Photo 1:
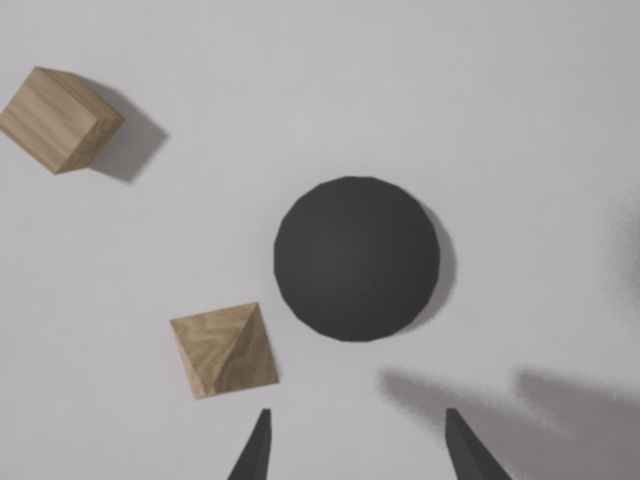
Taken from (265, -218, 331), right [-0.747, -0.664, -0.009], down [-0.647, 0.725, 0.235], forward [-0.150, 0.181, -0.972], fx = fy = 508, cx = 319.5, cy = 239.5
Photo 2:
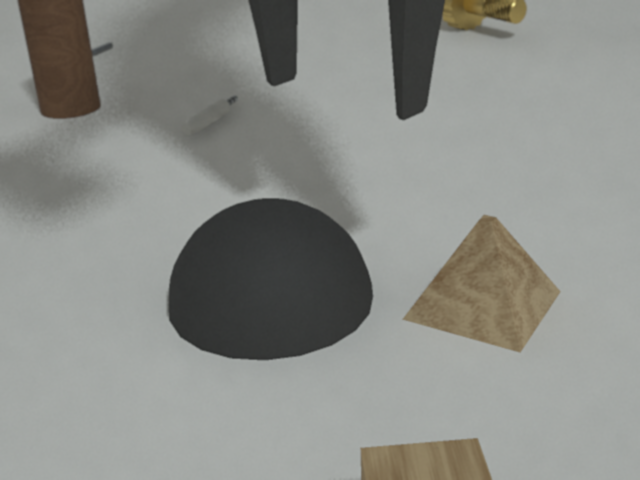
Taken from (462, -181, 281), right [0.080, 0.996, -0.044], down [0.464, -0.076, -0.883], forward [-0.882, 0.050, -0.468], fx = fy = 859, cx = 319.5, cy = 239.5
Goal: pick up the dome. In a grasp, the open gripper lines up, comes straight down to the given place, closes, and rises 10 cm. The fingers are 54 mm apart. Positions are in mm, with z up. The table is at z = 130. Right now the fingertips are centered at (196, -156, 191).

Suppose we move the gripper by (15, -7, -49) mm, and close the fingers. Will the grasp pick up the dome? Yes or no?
No

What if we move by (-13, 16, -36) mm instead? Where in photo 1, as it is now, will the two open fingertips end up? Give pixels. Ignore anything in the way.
(279, 416) and (418, 415)

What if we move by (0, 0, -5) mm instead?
(273, 413) and (441, 412)
